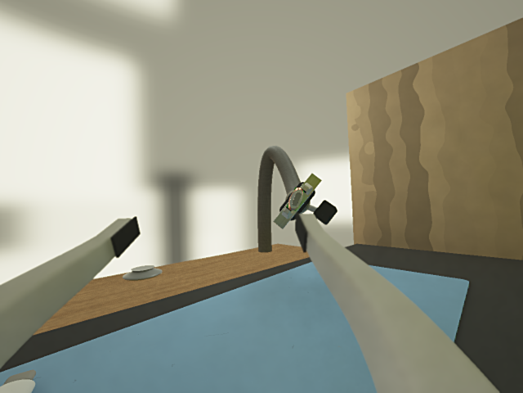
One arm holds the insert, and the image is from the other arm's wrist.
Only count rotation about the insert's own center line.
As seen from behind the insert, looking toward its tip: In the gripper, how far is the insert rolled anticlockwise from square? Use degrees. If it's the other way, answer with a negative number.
-15
